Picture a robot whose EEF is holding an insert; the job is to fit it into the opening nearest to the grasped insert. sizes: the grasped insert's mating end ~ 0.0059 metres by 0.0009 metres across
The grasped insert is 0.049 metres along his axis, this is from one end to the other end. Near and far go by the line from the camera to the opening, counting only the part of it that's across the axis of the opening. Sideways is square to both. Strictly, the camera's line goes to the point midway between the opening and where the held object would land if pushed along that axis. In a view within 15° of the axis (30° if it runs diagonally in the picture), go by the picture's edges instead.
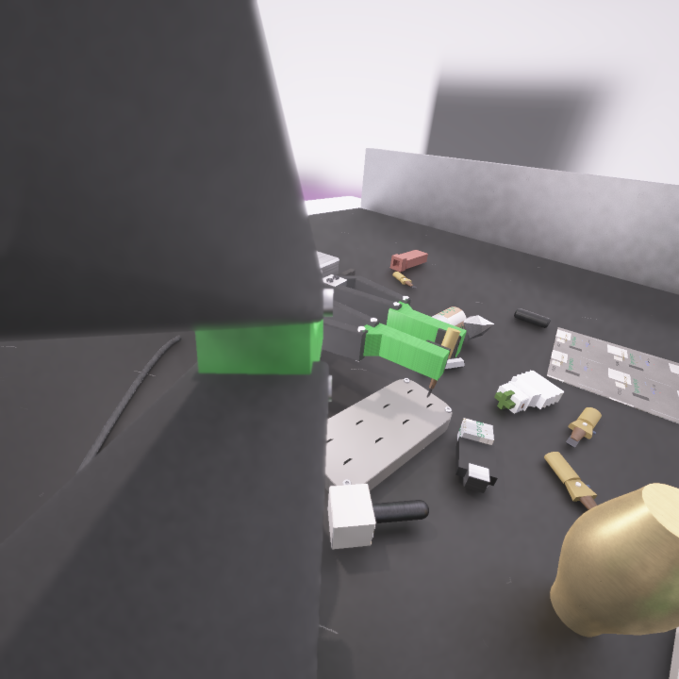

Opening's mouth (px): (429, 405)
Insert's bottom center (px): (427, 396)
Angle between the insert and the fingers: 90.2 deg
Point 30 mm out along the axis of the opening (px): (438, 372)
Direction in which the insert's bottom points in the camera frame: [-0.28, 0.93, 0.26]
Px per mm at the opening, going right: 1.5
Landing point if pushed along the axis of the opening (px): (424, 409)
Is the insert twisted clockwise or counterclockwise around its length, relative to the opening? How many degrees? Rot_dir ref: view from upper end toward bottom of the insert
Can't tell exactly from this view: probably between 6.0 deg counterclockwise and 49.0 deg counterclockwise. A closer look or another angle would help.
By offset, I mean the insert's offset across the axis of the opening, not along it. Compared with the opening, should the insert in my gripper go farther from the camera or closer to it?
It should go farther from the camera.
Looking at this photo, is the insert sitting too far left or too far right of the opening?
It's sitting too far left.
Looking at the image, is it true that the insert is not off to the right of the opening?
Yes
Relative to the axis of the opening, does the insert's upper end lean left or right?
Right
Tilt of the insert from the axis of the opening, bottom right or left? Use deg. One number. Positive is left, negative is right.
5.1
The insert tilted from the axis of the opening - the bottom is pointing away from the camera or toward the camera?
Toward
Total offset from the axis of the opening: 5.9 mm
